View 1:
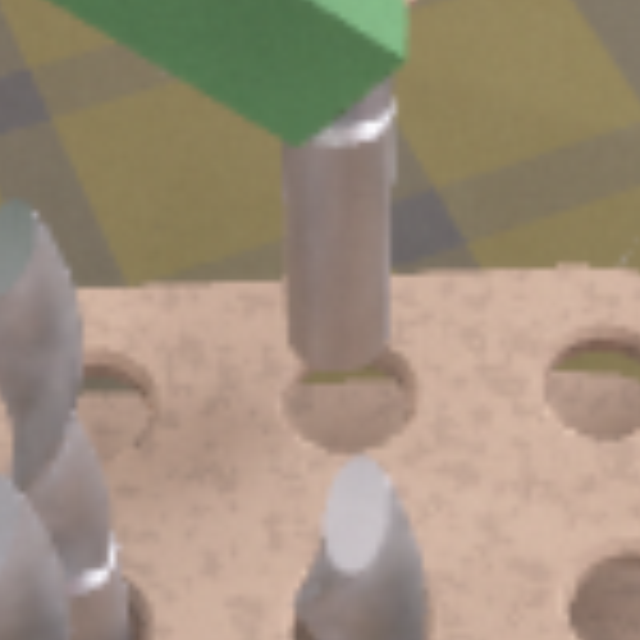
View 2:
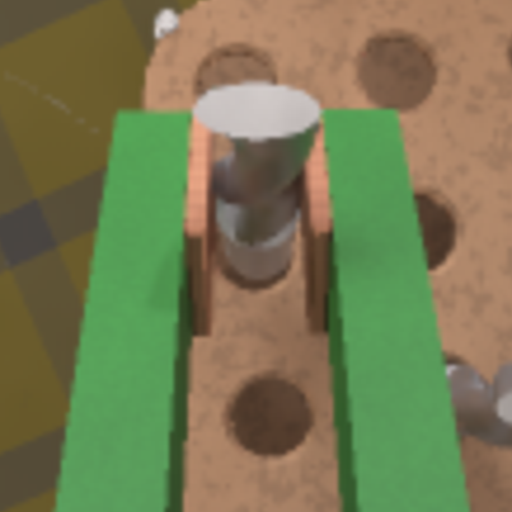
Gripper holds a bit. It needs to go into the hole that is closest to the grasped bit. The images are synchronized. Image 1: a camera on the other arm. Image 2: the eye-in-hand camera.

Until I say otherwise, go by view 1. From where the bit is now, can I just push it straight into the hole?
Yes. It's lined up and straight, so push it straight in.
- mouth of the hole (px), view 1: (346, 394)
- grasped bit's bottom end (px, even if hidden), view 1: (338, 338)
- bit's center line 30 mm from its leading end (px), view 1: (337, 144)
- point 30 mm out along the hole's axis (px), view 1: (340, 215)
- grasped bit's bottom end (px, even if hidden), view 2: (258, 245)
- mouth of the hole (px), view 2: (254, 249)
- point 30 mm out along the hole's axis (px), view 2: (259, 224)
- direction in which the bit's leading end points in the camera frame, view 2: [0.02, 0.27, 0.96]
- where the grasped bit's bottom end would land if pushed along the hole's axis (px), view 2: (257, 253)
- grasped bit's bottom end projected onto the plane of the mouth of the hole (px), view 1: (340, 397)
